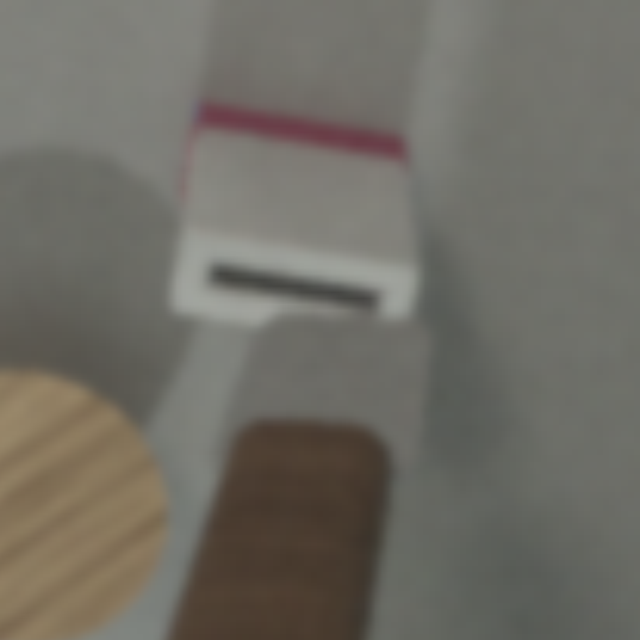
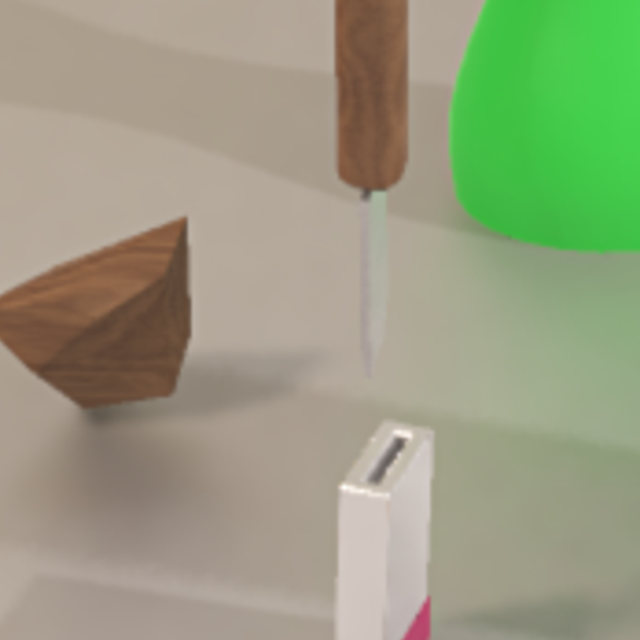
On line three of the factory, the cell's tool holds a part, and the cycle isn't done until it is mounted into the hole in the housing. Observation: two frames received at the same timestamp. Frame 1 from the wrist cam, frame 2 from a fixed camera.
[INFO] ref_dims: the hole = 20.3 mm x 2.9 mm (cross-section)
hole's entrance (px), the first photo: [294, 290]
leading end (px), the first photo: [349, 318]
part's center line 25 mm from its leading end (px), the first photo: [328, 402]
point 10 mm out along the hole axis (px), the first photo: [295, 320]
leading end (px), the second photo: [374, 357]
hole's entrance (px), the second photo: [387, 457]
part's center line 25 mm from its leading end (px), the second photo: [373, 251]
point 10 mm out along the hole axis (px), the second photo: [388, 414]
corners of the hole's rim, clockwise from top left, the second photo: [396, 431], [409, 434], [377, 483], [363, 480]
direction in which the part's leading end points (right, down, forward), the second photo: [-0.04, 0.73, 0.68]
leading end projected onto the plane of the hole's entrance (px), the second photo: [372, 440]
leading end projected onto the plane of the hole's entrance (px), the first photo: [345, 259]
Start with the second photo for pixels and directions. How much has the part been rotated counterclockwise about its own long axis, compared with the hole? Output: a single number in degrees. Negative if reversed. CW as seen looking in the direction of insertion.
9
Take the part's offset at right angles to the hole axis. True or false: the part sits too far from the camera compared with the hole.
True
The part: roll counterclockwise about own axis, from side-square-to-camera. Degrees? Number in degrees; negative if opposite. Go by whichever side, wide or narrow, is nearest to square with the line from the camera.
-10
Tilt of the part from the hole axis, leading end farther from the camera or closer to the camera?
farther
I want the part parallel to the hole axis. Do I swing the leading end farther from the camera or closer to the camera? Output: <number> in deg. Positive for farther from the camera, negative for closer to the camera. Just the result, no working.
-6
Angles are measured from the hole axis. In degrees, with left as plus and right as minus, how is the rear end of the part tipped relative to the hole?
+2°
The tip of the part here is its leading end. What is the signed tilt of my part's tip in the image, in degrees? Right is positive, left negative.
2°
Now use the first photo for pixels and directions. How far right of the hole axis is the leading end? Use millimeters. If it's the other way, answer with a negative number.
6.1
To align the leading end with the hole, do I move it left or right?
left
